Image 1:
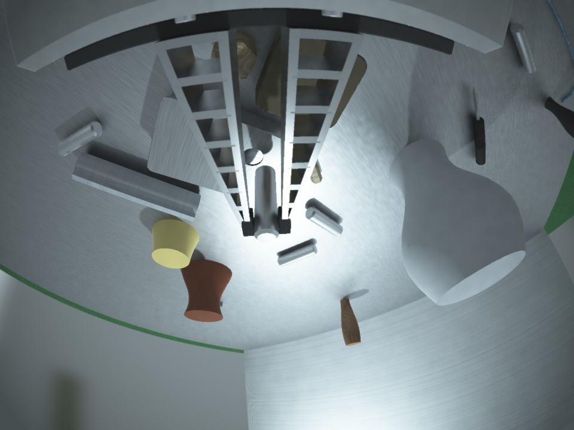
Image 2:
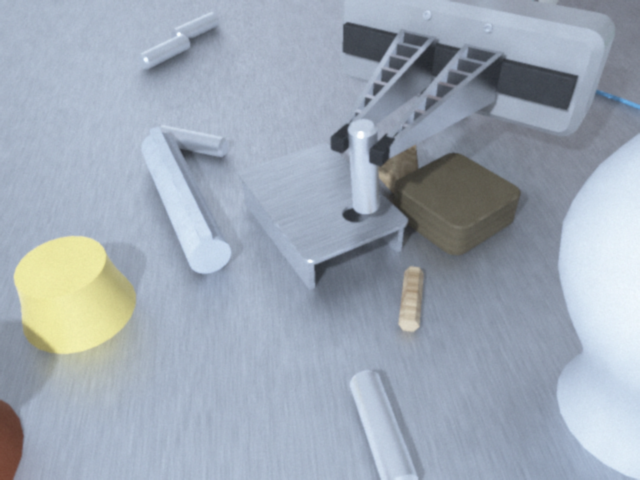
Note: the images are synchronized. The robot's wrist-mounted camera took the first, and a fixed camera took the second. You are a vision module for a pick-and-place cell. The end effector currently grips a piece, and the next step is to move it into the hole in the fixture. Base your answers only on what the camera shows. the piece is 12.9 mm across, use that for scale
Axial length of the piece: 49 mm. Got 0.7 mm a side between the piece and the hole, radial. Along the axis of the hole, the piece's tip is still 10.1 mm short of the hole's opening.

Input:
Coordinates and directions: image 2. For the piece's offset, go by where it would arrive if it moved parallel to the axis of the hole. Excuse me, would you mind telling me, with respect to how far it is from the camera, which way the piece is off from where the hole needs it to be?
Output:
Too near the camera
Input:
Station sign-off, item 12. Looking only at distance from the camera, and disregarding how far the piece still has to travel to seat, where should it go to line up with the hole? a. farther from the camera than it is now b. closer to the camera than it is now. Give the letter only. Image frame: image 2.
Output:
a
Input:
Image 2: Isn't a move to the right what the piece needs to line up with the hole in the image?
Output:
No
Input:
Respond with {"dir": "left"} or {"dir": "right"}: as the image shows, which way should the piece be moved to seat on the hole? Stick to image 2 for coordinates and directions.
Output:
{"dir": "left"}
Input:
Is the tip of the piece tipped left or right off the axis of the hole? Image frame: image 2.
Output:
Right
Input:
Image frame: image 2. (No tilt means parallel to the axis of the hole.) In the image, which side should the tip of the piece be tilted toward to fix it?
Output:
Left
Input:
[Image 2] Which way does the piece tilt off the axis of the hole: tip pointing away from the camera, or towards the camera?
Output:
Away
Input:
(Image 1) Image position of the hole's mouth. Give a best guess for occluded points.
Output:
[252, 157]
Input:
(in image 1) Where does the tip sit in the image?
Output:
[265, 170]
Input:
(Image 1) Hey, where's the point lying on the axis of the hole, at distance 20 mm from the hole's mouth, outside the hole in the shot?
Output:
[252, 177]
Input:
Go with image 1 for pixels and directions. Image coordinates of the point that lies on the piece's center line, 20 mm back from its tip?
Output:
[265, 195]
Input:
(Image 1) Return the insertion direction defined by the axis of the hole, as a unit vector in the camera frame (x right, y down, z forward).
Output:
[-0.09, -0.76, 0.64]
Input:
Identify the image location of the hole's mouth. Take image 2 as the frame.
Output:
[355, 213]
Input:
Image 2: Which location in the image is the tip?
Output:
[366, 207]
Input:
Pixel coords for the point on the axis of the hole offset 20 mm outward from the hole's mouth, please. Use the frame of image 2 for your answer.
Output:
[356, 182]
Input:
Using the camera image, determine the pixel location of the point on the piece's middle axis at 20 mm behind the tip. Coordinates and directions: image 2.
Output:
[364, 176]
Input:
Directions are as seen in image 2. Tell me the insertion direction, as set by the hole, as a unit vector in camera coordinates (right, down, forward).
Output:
[0.02, 0.74, 0.68]
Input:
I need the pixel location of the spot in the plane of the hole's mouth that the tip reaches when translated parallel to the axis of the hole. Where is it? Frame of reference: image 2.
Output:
[365, 223]
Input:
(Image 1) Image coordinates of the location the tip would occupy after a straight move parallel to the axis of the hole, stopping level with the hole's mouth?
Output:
[264, 161]
